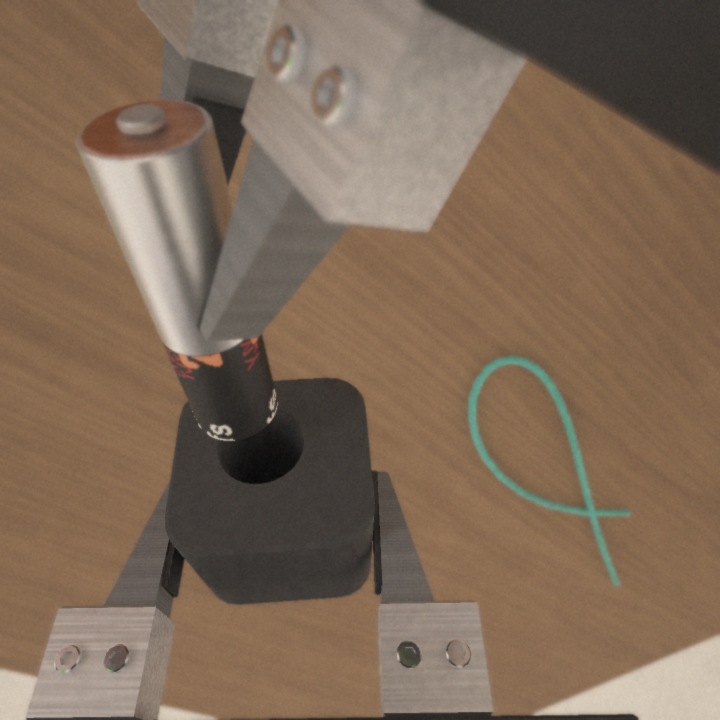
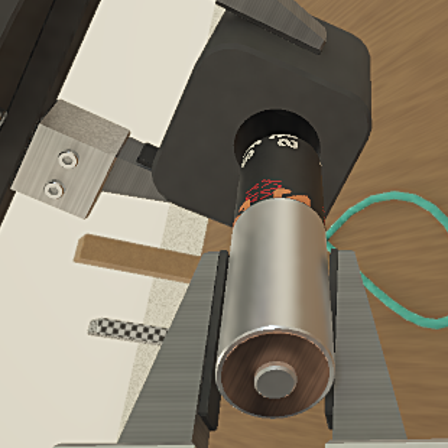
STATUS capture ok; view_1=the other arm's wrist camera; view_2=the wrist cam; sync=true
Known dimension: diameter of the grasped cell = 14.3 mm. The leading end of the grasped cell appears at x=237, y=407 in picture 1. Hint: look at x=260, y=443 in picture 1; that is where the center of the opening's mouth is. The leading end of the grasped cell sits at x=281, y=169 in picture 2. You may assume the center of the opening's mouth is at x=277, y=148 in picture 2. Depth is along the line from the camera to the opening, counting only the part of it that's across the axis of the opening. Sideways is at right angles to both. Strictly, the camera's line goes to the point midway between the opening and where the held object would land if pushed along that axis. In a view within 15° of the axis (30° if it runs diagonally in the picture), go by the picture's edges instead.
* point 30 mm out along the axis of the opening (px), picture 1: x=230, y=345
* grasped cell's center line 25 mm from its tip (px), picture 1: x=201, y=301
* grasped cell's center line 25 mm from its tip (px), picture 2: x=278, y=252
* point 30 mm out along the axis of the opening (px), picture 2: x=257, y=236
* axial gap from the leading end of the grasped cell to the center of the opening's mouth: 12 mm
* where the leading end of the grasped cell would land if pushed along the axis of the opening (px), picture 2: x=287, y=140
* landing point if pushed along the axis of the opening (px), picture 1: x=248, y=439

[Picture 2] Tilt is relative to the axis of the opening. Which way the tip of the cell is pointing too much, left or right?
It points too much to the left.

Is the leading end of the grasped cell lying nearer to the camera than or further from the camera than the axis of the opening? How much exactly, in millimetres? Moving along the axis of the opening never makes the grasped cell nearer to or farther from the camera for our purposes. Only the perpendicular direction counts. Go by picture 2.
2 mm nearer

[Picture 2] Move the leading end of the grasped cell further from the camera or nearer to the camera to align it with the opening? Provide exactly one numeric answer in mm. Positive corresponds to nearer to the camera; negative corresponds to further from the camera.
-2

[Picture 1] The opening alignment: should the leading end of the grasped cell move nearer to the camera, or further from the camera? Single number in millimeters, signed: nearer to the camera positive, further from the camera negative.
2

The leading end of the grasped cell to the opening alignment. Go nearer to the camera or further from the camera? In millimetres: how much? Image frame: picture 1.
2 mm nearer
